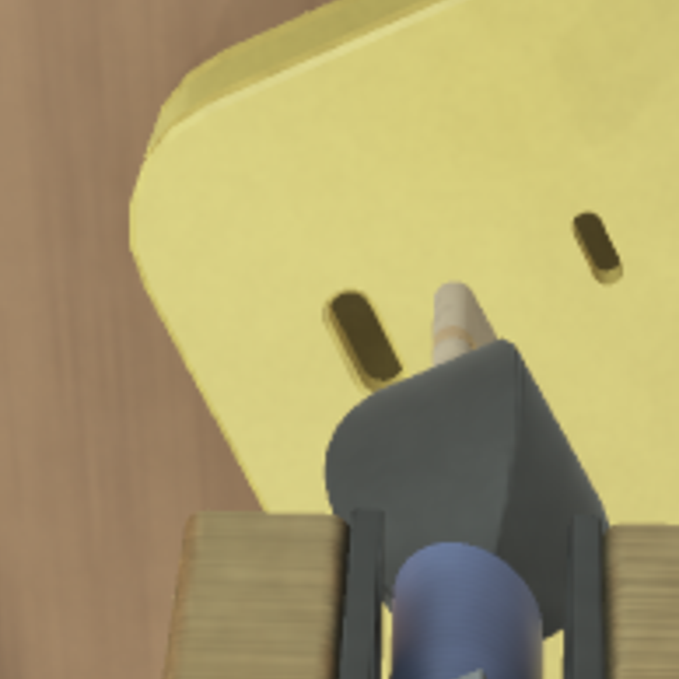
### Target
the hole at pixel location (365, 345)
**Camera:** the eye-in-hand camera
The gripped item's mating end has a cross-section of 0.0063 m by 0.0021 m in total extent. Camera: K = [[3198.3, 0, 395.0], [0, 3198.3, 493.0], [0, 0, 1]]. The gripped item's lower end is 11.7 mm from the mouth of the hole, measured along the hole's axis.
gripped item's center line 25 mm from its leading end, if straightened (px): (462, 537)
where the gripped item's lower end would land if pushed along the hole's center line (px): (474, 247)
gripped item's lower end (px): (471, 327)
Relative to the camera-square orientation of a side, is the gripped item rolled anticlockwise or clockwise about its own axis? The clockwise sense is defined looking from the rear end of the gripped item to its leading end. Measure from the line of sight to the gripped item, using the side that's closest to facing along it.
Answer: anticlockwise
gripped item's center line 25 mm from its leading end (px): (468, 590)
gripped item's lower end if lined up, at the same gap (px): (355, 430)
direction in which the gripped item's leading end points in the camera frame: [0.03, -0.53, 0.85]
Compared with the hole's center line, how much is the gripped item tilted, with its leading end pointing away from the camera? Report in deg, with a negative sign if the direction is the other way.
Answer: -6
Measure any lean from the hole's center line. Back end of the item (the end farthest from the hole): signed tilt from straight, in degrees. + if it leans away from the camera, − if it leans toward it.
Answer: 6°
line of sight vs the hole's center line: 23°
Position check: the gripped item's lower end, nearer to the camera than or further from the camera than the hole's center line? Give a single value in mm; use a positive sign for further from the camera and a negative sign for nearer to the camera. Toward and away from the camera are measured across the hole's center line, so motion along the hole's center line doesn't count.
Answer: -6.5
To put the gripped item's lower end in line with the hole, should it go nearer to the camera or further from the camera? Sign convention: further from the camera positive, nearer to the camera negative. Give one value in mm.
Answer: +6.5
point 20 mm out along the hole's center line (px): (348, 497)
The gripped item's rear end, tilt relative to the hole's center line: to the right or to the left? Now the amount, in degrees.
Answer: right, 1°
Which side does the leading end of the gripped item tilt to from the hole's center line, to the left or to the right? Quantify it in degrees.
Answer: left, 1°
